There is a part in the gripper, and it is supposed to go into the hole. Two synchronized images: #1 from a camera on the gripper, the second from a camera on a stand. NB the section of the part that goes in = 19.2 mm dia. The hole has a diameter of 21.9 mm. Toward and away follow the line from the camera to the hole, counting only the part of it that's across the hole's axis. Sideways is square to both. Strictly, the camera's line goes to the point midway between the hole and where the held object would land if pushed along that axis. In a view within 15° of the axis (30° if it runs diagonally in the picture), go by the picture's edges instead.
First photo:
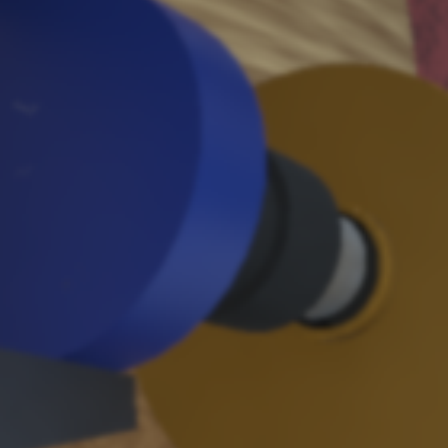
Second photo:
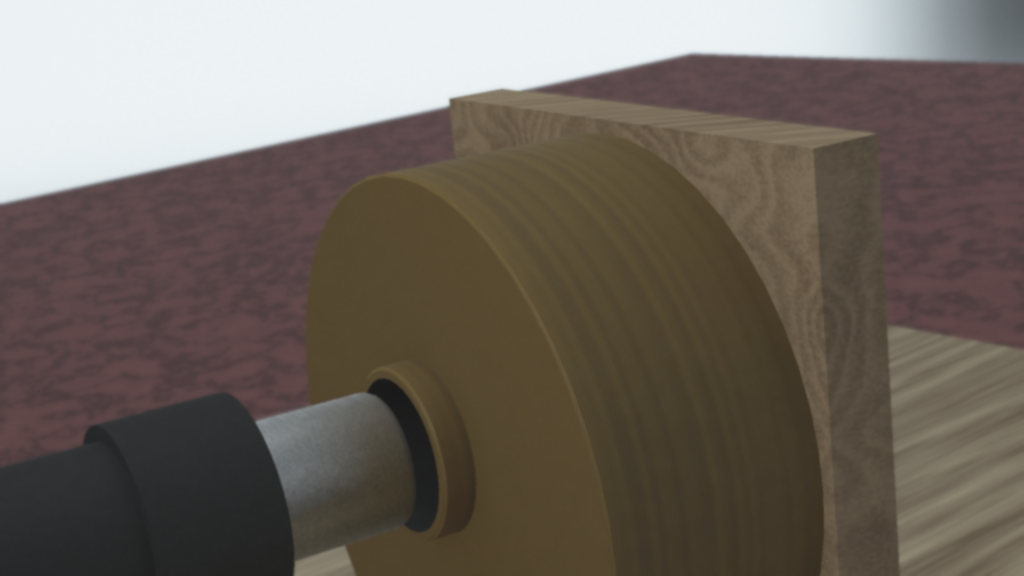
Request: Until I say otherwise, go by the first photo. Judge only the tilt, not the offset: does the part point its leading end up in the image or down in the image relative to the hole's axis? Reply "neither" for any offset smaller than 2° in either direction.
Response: neither
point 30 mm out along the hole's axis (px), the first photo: (236, 237)
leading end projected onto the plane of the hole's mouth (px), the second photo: (398, 454)
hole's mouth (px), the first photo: (323, 269)
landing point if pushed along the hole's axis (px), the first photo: (323, 267)
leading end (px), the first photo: (317, 265)

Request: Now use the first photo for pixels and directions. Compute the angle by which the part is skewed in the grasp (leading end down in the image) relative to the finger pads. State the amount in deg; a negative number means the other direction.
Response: 0

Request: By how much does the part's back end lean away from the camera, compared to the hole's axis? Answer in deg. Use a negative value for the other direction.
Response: 0

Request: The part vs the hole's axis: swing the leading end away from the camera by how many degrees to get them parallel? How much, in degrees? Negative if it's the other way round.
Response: 0
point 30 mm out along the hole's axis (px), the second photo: (194, 517)
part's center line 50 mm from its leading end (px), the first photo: (155, 206)
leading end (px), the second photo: (383, 458)
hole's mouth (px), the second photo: (399, 455)
